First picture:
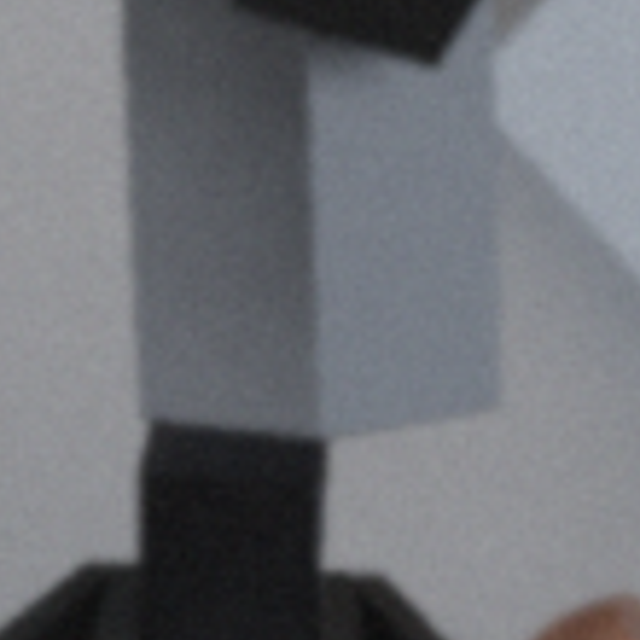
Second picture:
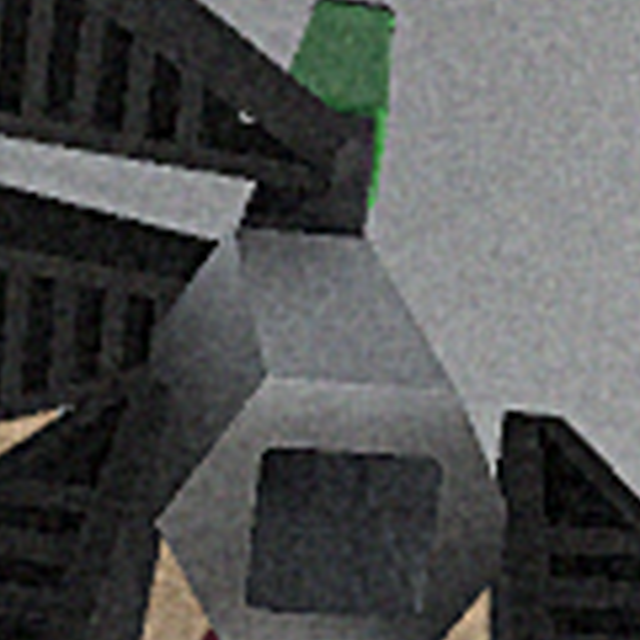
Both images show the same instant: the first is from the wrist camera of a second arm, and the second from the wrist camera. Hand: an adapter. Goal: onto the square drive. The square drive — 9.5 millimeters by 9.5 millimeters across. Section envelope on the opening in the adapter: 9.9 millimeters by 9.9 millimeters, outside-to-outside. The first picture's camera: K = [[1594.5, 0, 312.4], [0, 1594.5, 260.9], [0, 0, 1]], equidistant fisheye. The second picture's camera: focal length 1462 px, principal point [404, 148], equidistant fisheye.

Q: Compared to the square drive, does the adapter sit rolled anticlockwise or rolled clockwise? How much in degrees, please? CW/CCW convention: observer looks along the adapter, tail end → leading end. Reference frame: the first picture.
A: 1 degree anticlockwise
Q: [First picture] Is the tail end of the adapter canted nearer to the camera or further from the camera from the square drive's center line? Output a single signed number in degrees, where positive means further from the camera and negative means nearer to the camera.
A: 9
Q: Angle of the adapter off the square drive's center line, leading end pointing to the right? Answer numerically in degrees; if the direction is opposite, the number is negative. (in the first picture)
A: 4
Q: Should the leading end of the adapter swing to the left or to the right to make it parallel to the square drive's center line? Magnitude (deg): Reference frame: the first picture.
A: 4 degrees left
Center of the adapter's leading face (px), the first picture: [320, 395]
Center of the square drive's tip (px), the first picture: [236, 439]
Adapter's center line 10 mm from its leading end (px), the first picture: [313, 201]
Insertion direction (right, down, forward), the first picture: [-0.04, 0.96, 0.29]
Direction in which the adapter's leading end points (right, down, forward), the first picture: [0.03, 0.99, 0.13]
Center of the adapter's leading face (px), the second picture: [286, 344]
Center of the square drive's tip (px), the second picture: [295, 280]
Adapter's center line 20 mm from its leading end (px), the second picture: [316, 445]
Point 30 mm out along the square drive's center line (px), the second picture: [257, 451]
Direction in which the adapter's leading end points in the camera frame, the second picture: [-0.17, -0.19, 0.97]
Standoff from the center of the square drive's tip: 2.7 mm
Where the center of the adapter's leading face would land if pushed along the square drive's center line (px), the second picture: [289, 331]
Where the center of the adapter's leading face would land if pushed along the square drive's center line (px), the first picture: [318, 442]
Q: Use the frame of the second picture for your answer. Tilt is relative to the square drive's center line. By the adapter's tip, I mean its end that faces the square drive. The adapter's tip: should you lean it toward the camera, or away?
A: toward
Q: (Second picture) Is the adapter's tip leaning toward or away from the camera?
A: It's leaning away from the camera.
